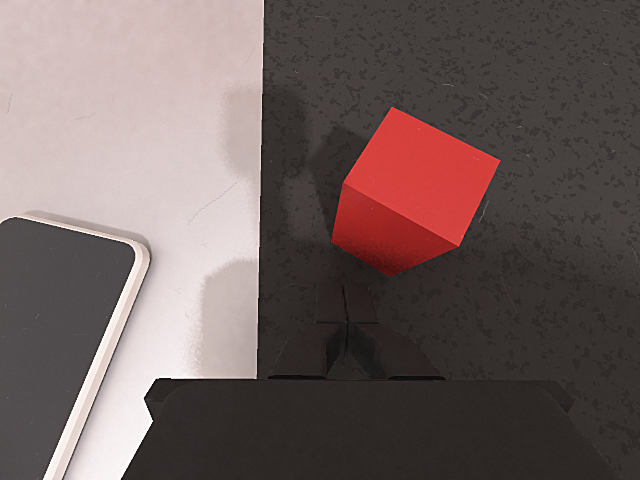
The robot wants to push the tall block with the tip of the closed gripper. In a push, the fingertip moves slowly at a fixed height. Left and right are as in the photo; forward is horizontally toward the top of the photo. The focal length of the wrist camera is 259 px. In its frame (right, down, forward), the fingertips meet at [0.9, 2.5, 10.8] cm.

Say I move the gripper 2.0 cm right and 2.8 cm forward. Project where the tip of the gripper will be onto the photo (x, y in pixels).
[384, 234]

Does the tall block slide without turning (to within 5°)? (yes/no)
no
